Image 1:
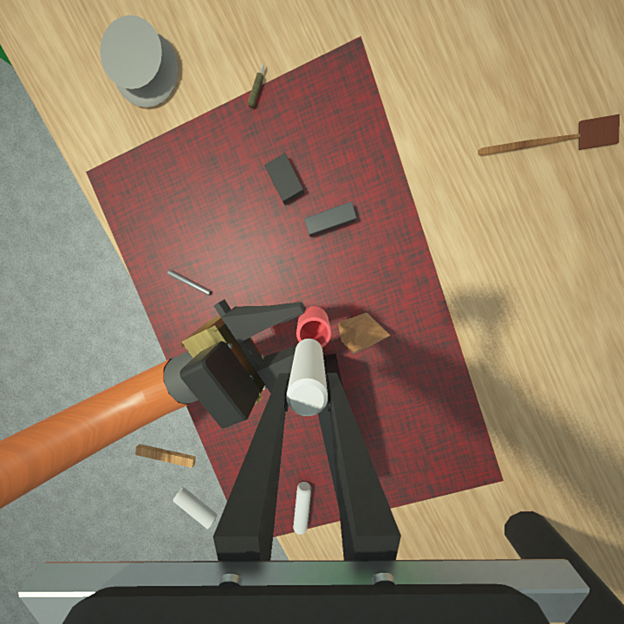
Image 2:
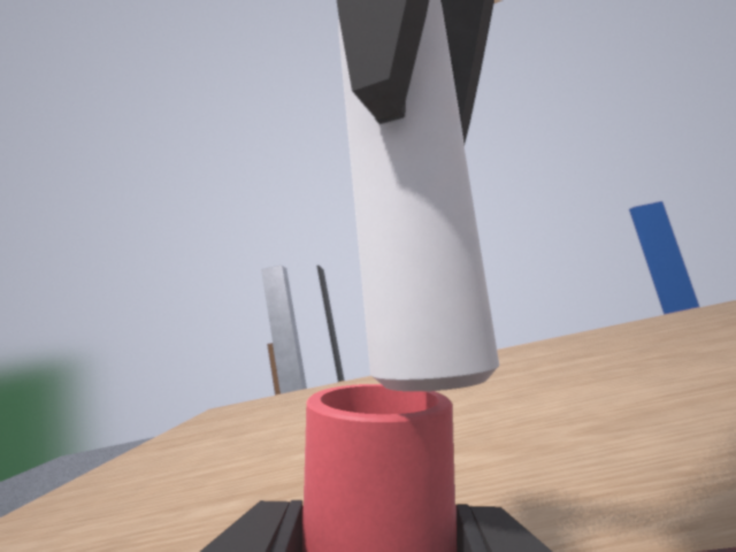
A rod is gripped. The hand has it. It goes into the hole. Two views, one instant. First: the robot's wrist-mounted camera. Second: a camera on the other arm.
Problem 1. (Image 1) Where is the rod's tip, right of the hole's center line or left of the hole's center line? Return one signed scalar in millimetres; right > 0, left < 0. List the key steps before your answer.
Leading end at [309, 350], hole at [313, 333]
Gap along the axis ≈ 4.5 mm
Pushed straight in, it lands at [309, 348]
Its miss has a component of 5.0 px left
Scale that way ≈ 1.31 px/mm
Offset = 5.0 / 1.31 = 3.8 mm
Answer: -3.8

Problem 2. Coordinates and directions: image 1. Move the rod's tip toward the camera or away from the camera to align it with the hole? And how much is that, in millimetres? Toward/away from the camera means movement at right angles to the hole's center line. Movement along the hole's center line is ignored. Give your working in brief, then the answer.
Image 1: leading end at [309, 350], hole at [313, 333]
Image 2: leading end at [434, 381], hole at [379, 397]
Let g be the gap along the axis, d the offset away from image 1's camera, and s the offset to the right in image 1
s ≈ -3.8 mm
In image 1 it looks 12.4 mm out along the axis: 0.38 g + 0.93 d + 0.03 s = 12.4
In image 2 it looks 2.5 mm out along the axis: 0.97 g - 0.1 d + 0.2 s = 2.5
Solving: g = 4.6 mm, d = 11.6 mm
Answer: Toward, 11.6 mm

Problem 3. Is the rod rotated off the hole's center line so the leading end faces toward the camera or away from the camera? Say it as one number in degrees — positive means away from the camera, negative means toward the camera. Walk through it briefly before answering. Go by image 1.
Leading end at [309, 350]
50 mm back along its center line: [307, 381]
If it were straight, that would be at [308, 390]
The difference has a component of 8.5 px toward the camera
At about 1.56 px/mm, that's 8.5 / 1.56 = 5.4 mm
Its back end leans asin(5.4 / 50) = 6° that way, so its leading end points away from the camera
Answer: 6
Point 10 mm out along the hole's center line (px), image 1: [314, 339]
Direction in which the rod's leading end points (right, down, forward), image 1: [0.01, -0.19, 0.98]
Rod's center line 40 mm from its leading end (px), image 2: [405, 152]
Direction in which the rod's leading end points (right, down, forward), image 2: [0.10, 0.98, -0.17]
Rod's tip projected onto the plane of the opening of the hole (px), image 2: [435, 411]

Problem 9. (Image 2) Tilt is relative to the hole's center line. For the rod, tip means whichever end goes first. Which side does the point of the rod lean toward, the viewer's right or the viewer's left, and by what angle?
The viewer's right, 6°

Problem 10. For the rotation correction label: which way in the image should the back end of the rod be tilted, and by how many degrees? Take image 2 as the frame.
Right, 6°
